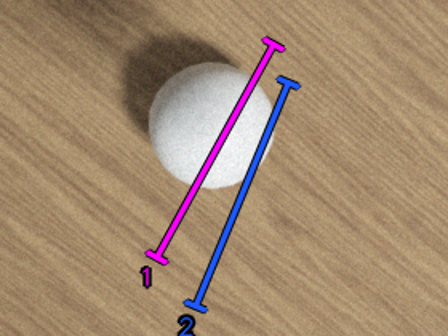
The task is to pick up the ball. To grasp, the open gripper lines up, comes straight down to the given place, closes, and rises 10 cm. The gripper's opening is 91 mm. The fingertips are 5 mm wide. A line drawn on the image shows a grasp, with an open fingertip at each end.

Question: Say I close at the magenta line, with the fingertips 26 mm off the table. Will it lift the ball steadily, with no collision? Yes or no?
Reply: Yes
